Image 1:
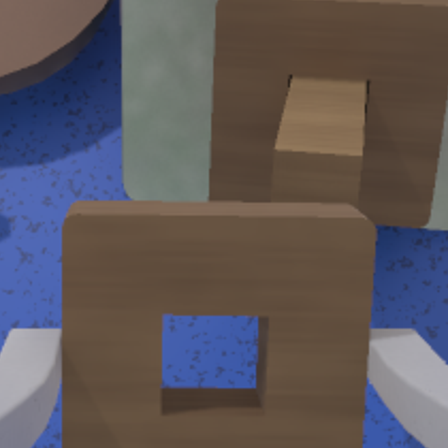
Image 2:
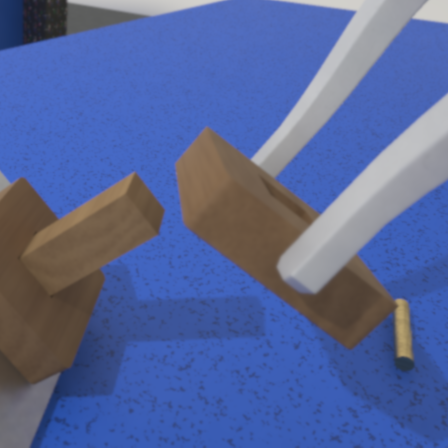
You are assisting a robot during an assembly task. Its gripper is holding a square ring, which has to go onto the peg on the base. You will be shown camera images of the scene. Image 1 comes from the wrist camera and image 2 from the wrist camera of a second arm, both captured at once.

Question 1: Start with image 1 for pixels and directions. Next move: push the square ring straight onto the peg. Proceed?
Not yet. Swing the square ring's tail end 9 degrees to the left and 17 degrees away from the viewer, pivoting on its leading end. Shift the square ring 10.6 mm to the right and 18.1 mm toward the viewer. Then push it straight on.
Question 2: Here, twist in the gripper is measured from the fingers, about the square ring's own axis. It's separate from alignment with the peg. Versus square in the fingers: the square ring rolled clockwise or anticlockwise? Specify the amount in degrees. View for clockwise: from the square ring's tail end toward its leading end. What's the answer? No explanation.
1 degree clockwise
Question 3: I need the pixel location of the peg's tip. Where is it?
[314, 193]
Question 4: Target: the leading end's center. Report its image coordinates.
[208, 341]
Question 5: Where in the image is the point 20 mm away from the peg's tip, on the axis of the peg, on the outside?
[306, 251]
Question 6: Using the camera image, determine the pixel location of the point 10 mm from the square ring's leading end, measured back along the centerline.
[213, 361]
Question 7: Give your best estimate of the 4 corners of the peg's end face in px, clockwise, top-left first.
[274, 149], [362, 156], [353, 235], [268, 228]
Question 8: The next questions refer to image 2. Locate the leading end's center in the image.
[251, 244]
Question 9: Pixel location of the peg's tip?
[146, 202]
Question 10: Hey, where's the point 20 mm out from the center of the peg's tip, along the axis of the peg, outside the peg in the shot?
[214, 161]
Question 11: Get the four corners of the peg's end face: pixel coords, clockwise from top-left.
[135, 171], [165, 209], [158, 235], [125, 193]
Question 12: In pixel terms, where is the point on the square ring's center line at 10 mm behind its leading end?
[282, 211]
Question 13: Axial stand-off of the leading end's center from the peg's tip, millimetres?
19.0 mm
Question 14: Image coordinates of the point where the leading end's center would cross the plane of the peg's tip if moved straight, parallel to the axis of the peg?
[180, 281]
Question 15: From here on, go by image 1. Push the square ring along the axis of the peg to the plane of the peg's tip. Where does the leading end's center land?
[225, 280]
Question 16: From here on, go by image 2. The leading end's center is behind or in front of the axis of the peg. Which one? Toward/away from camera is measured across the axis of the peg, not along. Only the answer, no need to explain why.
in front
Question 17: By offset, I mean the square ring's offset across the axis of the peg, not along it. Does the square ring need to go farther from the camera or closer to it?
Farther from the camera, by 5.7 mm.
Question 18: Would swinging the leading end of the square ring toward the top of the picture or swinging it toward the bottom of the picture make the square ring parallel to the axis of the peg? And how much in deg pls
18 degrees up
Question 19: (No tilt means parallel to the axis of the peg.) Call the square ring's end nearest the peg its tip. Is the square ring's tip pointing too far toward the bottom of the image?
Yes
